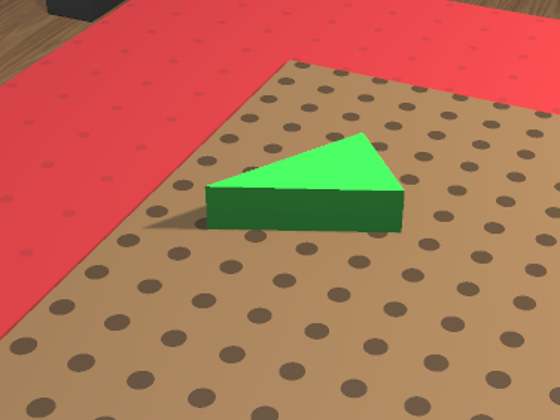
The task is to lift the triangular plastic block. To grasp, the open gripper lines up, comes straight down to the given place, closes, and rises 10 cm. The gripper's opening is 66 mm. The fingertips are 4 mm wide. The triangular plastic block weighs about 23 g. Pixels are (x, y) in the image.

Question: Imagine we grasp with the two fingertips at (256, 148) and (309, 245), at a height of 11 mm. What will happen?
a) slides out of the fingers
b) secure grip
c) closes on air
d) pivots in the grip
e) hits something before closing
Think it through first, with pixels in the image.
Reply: Way in: clear.
The fingers overlap it by 7 mm from their tips.
Width at the pads: 18 mm
Once gripped, the pads press on it about 20° from head-on.
Weight: about 23 g
Center of mass: (325, 189), 17 mm horizontally from the middle of where it's gripped
The pads can hold that.
Answer: b
